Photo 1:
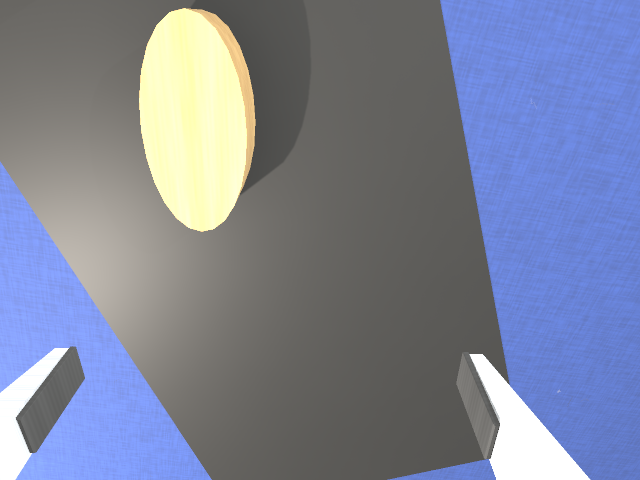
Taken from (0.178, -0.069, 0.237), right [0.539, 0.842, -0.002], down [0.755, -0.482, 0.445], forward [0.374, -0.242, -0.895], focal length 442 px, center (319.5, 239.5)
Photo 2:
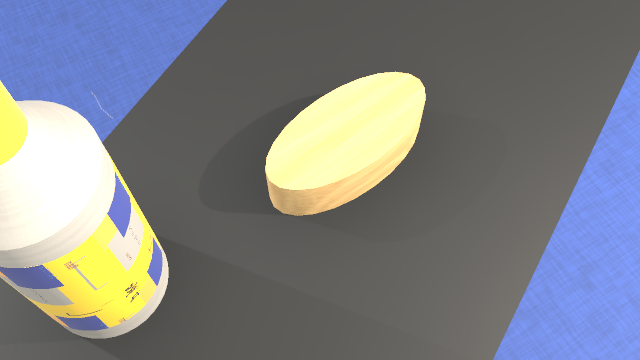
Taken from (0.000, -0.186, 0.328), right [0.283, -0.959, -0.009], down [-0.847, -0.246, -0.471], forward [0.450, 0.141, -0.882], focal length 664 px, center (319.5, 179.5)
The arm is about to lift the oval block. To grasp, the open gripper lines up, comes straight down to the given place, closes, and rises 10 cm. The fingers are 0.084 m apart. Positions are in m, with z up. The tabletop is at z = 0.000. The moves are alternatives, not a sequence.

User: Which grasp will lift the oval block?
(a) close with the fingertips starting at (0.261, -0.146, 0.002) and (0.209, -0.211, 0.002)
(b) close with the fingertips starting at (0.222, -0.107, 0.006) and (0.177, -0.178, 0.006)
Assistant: (b)

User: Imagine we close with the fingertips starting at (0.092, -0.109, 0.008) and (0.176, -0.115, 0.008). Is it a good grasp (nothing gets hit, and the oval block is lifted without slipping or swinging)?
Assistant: No

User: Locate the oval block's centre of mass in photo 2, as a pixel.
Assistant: (347, 143)

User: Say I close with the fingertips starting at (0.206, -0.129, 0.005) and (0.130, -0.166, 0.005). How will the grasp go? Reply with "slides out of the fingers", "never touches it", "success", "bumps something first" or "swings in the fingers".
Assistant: bumps something first

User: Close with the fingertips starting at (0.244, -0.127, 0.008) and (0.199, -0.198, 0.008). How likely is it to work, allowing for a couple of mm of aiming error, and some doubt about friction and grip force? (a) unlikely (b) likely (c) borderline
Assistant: c
